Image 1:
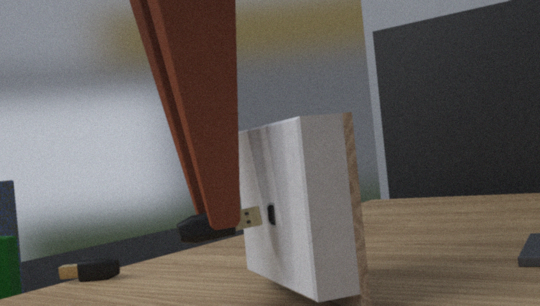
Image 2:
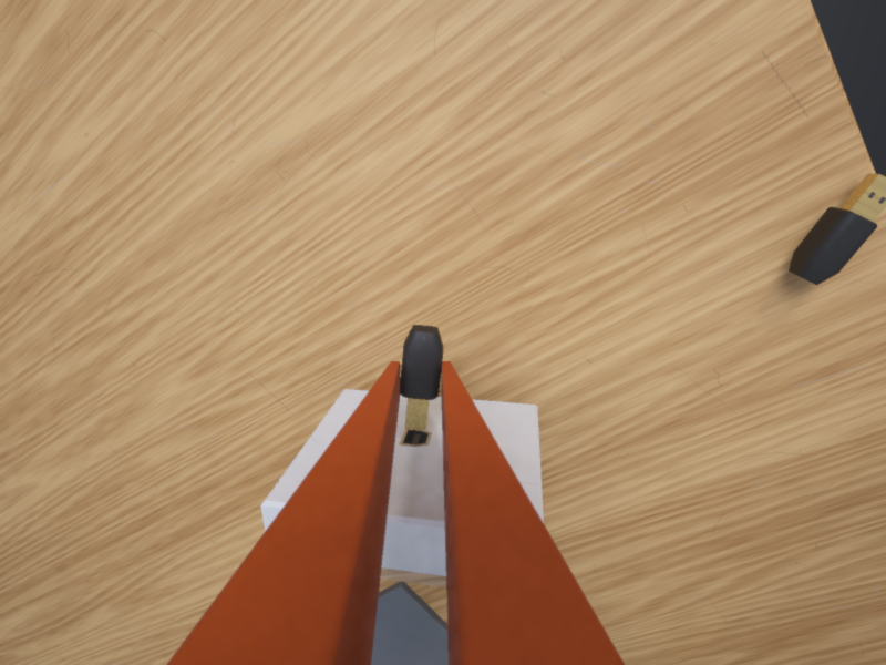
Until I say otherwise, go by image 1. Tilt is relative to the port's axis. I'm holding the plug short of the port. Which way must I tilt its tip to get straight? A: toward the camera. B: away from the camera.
B
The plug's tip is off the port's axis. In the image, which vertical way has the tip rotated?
Up
